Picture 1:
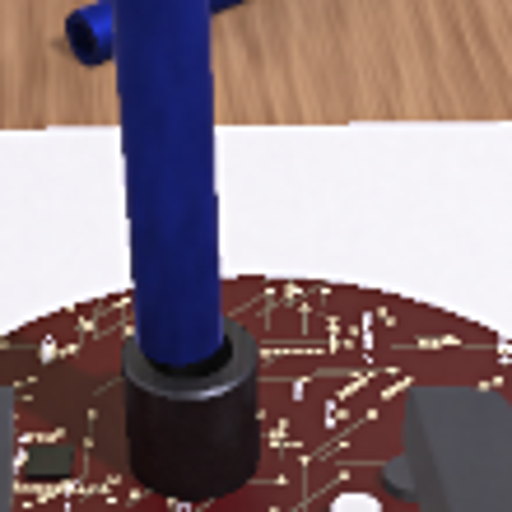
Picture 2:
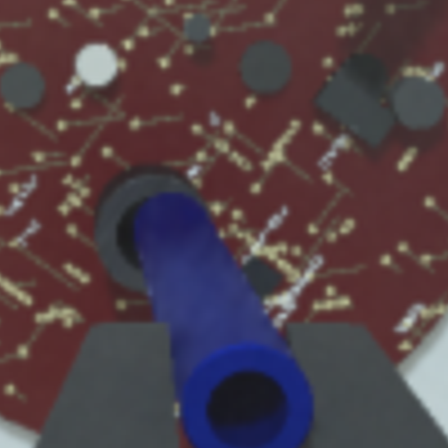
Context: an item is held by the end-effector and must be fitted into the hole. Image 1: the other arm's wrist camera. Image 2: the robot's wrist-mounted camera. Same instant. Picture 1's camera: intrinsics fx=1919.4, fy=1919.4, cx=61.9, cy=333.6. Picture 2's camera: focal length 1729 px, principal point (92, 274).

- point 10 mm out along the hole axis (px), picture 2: (158, 246)
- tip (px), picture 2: (171, 229)
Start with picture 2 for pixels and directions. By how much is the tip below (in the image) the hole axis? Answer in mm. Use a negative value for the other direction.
-1.2
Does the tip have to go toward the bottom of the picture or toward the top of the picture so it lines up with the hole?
down
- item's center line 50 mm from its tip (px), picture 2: (202, 301)
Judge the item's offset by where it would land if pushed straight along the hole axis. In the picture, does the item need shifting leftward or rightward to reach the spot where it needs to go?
It needs shifting leftward.
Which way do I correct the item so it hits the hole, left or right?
left
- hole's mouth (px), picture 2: (155, 235)
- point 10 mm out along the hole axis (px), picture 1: (185, 278)
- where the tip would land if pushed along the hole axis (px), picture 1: (180, 363)
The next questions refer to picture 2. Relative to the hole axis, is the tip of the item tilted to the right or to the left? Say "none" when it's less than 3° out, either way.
none
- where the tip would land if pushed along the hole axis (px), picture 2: (170, 225)
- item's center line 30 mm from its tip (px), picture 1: (165, 98)
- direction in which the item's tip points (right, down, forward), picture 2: [-0.01, -0.16, 0.99]
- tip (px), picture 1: (179, 336)
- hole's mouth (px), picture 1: (189, 350)
